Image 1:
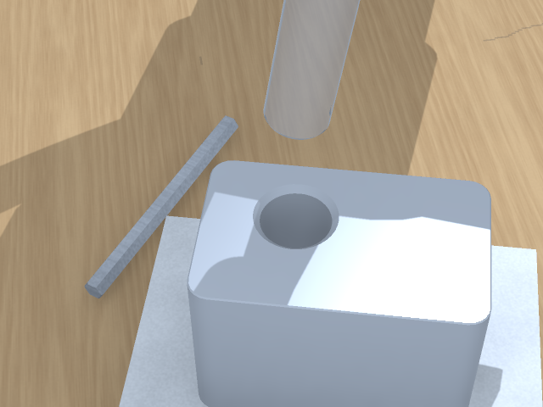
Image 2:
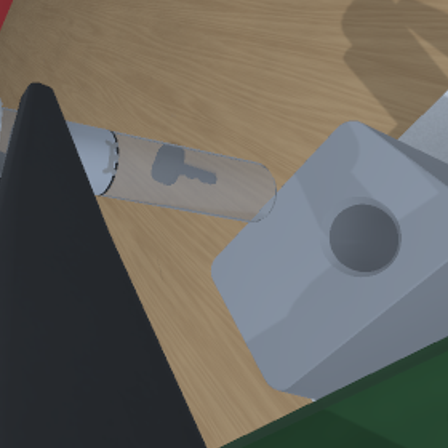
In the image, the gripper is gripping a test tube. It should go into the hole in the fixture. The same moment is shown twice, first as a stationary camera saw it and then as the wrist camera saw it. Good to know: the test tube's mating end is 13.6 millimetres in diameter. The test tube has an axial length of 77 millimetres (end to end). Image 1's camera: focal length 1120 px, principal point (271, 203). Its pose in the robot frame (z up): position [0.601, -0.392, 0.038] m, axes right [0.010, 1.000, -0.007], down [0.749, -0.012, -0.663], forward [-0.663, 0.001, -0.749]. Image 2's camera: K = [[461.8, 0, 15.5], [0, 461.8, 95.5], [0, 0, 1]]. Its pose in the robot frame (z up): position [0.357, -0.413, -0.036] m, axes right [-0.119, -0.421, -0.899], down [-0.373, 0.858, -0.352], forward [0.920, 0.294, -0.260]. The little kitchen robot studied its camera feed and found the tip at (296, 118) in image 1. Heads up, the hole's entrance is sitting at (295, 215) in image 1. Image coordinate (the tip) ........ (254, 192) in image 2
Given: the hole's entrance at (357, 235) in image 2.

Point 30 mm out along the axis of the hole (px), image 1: (297, 119)
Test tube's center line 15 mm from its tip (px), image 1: (308, 61)
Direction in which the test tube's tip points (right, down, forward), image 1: [-0.14, 0.67, 0.73]
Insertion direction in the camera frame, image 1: [0.01, 0.66, 0.75]
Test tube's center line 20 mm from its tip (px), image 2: (178, 177)
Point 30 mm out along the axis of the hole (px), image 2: (262, 199)
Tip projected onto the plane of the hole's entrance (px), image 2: (353, 231)
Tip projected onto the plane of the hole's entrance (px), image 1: (294, 220)
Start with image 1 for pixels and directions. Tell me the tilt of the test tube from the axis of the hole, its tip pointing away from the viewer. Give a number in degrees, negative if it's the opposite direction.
-1
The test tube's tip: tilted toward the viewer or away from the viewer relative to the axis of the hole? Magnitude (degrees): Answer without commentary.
1° toward
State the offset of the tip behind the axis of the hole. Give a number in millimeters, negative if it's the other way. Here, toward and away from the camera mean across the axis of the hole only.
-1
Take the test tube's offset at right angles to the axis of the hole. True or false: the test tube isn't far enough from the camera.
True
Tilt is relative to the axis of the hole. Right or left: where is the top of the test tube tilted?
right
